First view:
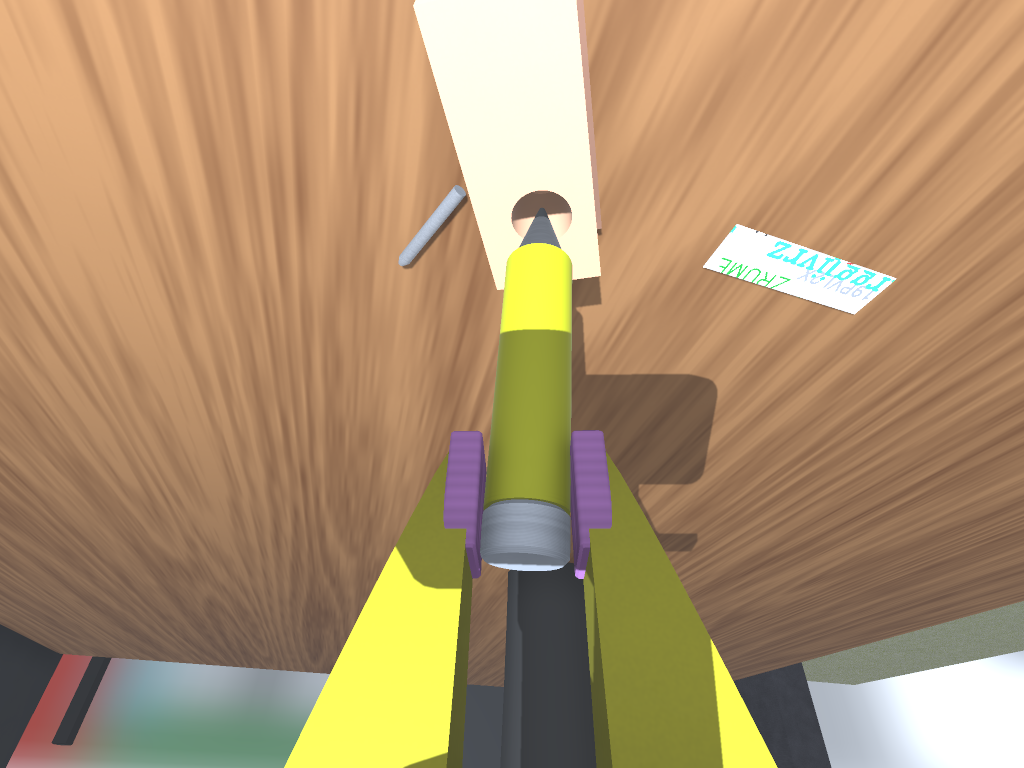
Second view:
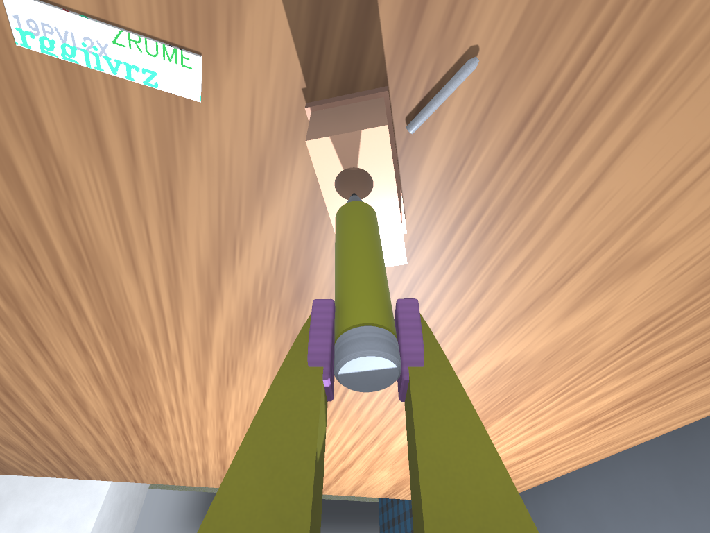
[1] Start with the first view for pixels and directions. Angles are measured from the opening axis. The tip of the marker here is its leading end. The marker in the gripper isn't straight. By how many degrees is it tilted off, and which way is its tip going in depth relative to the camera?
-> 7°, tip toward the camera
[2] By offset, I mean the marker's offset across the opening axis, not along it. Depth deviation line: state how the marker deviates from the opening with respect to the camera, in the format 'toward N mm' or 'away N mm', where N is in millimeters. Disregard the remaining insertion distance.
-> toward 4.0 mm
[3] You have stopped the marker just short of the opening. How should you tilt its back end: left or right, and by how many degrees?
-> Right, 3°
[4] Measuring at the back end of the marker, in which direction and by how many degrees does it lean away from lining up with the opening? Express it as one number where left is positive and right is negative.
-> +3°
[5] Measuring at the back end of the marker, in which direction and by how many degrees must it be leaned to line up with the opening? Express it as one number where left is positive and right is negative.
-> -3°
